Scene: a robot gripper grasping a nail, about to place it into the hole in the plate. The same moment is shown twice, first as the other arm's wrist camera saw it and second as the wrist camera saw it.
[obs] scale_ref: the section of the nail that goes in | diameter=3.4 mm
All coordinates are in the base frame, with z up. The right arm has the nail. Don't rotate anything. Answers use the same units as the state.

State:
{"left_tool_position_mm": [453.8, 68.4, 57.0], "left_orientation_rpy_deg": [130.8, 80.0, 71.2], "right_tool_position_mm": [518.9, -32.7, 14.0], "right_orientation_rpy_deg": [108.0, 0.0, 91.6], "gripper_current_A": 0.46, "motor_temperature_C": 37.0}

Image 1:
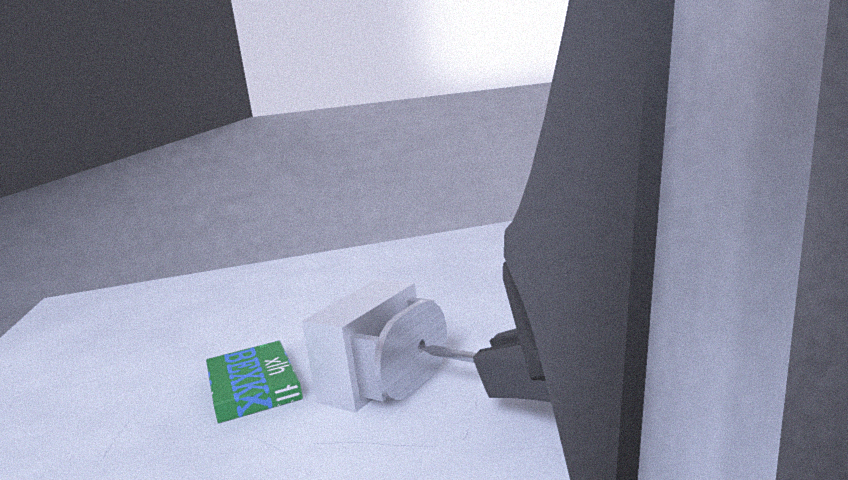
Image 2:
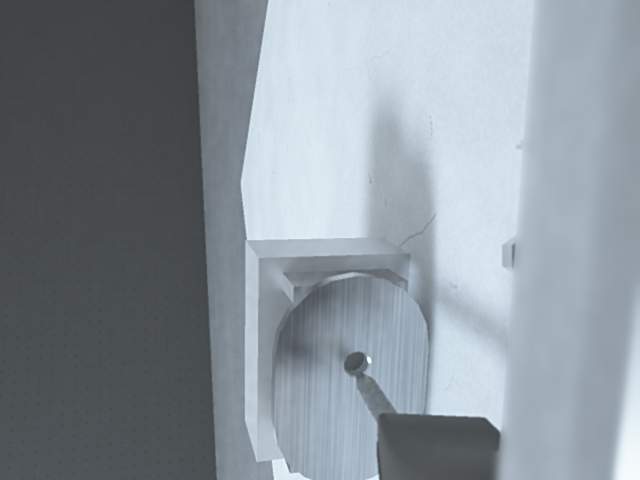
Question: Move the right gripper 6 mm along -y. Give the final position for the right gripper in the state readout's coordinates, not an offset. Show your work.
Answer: Now at [518.9, -32.7, 14.0]
Move by [0.0, -6.0, 0.0]
x: 518.9 + 0.0 = 518.9
y: -32.7 - 6.0 = -38.7
z: 14.0 + 0.0 = 14.0
Final answer: [518.9, -38.7, 14.0]
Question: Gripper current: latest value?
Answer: 0.46 A
